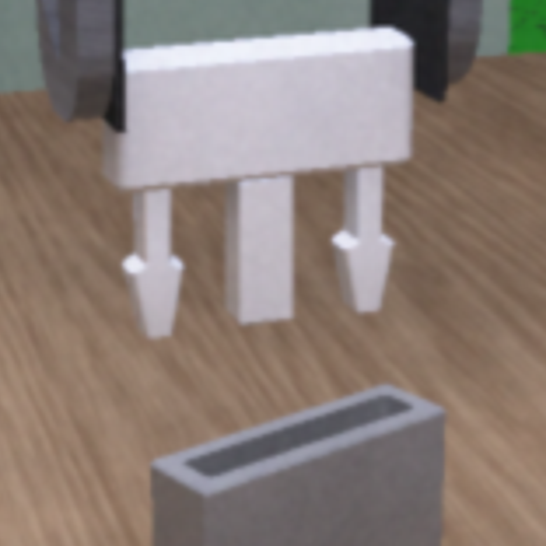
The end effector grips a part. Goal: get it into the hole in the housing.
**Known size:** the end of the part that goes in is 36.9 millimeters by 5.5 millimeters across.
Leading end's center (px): [259, 317]
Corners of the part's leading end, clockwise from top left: [135, 324], [366, 296], [382, 309], [146, 338]
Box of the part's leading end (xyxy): [135, 296, 382, 338]
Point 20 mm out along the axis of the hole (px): [302, 299]
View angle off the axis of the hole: 65.6°
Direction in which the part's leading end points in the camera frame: [0.04, 0.95, 0.30]
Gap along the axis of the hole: 18.5 mm
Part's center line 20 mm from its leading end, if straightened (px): [258, 175]
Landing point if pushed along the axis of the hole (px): [259, 442]
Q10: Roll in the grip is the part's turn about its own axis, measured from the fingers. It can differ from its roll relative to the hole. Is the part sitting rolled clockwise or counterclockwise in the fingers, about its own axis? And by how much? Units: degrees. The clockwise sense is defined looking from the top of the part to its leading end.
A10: 0.0°
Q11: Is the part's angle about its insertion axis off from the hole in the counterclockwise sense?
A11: No.
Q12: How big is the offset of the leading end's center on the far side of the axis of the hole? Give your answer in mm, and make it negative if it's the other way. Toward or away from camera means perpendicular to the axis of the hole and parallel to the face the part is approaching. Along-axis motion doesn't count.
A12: -3.0
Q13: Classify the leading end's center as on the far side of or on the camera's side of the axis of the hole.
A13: Camera's side
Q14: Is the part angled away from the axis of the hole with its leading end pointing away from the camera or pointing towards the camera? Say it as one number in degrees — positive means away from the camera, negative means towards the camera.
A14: 0.0
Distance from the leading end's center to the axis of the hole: 6.6 mm
